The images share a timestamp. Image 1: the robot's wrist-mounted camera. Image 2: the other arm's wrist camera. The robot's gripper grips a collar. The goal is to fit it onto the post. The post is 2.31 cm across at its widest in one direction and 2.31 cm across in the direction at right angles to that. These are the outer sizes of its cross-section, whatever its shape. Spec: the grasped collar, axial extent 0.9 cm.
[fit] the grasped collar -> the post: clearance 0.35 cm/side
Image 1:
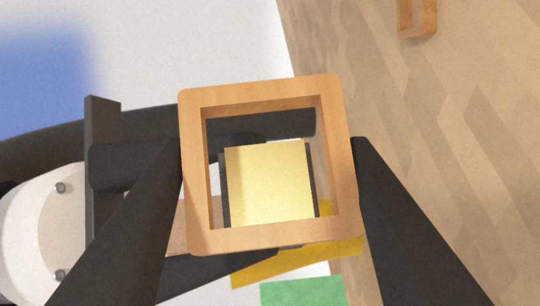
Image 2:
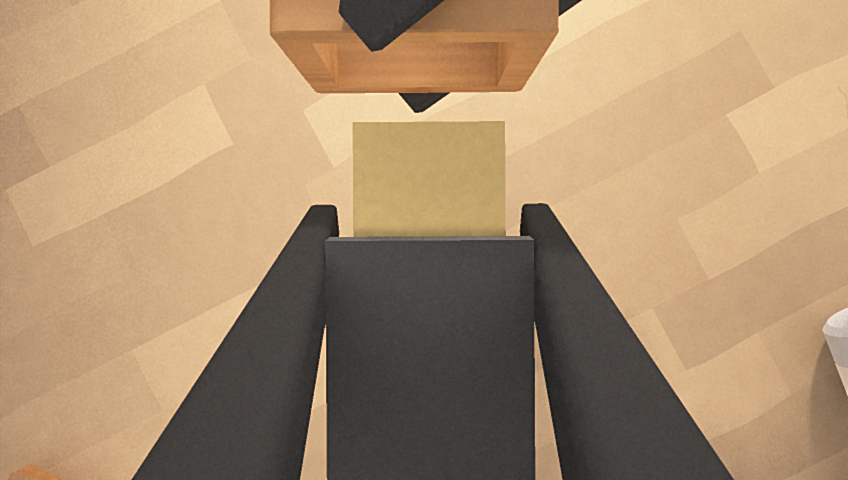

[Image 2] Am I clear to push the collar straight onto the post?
Yes. It's lined up and straight, so slide it straight on.
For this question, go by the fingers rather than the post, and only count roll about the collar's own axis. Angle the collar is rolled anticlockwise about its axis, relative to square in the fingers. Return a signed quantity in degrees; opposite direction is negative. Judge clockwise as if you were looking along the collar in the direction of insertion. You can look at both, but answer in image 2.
+6
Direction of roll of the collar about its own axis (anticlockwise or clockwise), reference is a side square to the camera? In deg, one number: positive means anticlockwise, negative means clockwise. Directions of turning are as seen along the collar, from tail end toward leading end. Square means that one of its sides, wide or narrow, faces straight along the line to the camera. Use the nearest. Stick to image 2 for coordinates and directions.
-1
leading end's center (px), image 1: (267, 167)
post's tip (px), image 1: (268, 182)
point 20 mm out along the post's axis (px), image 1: (268, 167)
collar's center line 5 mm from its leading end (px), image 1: (267, 162)
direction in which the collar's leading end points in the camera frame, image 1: [0.00, 0.25, 0.97]
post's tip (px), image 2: (428, 133)
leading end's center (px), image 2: (416, 67)
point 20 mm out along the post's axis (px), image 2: (428, 14)
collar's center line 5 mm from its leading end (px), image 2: (416, 38)
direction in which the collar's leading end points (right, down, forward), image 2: [0.01, 1.00, 0.01]
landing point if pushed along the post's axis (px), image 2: (416, 133)
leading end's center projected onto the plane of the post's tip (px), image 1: (267, 175)
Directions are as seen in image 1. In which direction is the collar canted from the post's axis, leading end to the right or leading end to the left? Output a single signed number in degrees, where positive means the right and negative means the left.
0
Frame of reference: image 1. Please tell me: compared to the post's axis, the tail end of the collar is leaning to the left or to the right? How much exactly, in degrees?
0°
